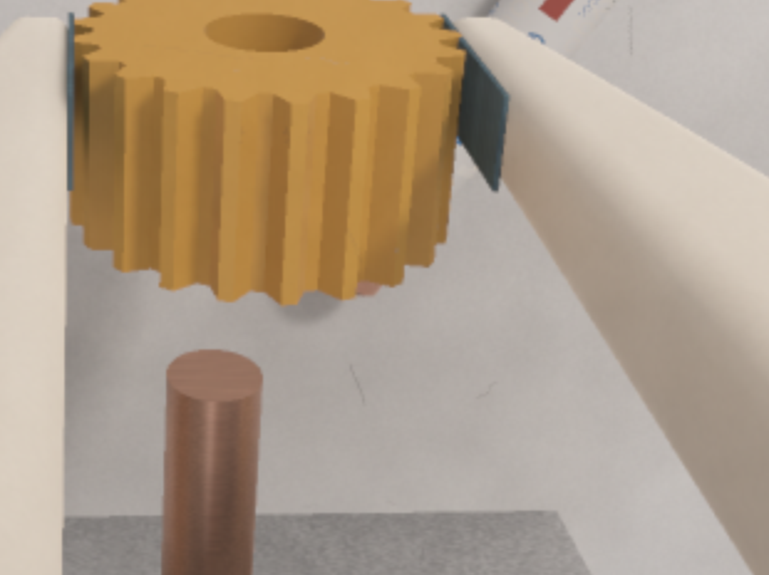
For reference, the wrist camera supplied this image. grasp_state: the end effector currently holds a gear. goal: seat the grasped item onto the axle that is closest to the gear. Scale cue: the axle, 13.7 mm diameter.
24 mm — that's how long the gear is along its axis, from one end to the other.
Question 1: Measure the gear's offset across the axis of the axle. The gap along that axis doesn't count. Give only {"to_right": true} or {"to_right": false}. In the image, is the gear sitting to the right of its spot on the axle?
{"to_right": true}
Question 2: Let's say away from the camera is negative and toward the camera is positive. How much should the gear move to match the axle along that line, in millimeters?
-13.8 mm
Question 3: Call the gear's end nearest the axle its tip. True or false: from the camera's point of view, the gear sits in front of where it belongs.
True
